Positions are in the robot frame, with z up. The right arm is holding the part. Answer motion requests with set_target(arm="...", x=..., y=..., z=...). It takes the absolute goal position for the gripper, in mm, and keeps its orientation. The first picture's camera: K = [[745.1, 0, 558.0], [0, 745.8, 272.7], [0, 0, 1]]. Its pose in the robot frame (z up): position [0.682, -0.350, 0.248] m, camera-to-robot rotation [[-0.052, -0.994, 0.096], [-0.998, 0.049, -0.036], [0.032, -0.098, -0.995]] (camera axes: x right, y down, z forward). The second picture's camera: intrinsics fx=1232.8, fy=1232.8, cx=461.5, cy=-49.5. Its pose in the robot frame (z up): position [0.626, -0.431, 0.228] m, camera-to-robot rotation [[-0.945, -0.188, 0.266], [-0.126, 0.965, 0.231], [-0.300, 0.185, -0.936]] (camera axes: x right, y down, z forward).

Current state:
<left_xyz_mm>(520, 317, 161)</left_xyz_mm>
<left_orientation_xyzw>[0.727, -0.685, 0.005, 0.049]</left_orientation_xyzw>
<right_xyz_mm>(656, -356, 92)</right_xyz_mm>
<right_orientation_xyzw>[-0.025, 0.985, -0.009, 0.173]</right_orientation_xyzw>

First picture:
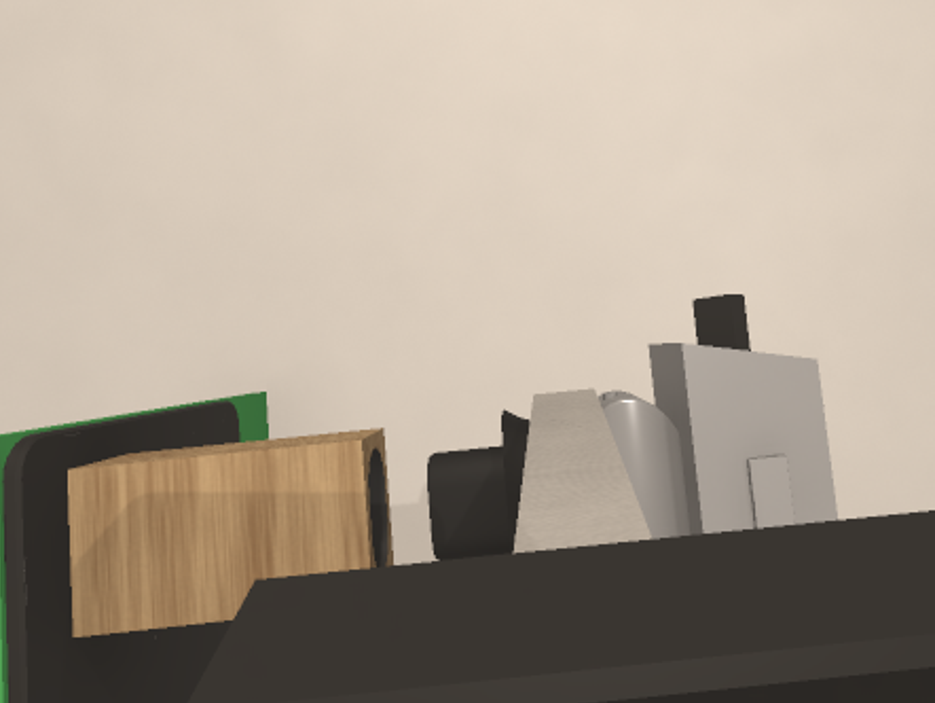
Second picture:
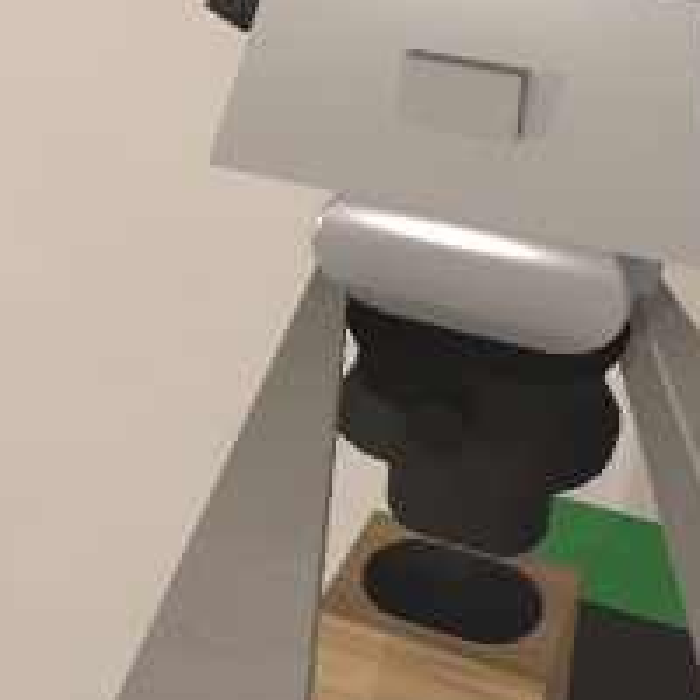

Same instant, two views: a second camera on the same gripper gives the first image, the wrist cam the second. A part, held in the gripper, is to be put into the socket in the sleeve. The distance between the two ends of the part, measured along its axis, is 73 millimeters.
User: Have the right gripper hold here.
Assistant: set_target(arm="right", x=656, y=-356, z=92)
